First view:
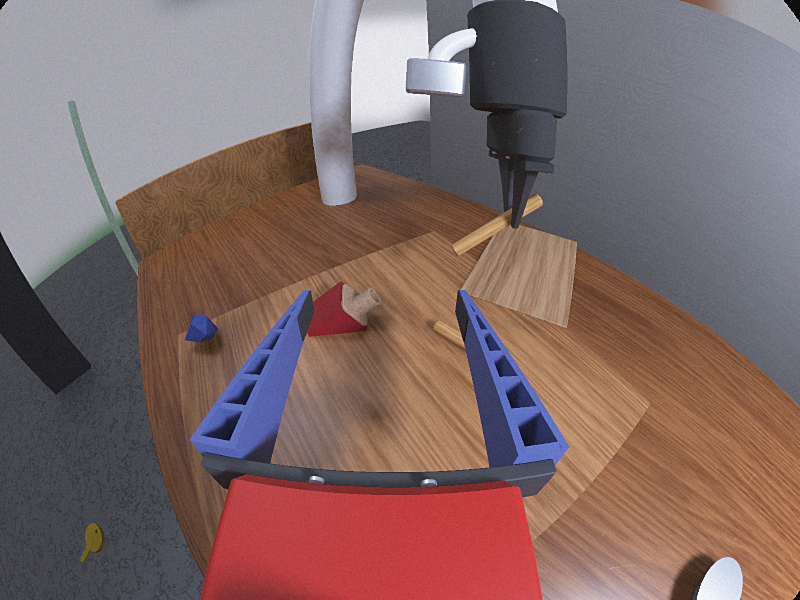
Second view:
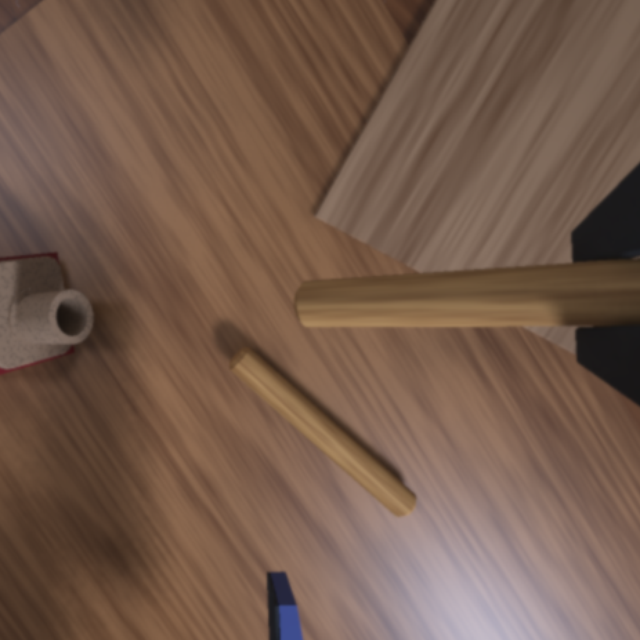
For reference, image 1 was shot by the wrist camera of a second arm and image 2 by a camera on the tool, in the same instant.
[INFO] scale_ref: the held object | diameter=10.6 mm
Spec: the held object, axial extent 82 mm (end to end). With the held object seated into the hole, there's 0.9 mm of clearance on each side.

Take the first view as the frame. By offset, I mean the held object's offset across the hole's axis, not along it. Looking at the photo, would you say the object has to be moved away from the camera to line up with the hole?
No

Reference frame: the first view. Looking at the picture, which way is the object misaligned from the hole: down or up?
Down

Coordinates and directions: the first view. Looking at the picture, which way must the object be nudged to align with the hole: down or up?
Up

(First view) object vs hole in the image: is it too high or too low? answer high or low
low
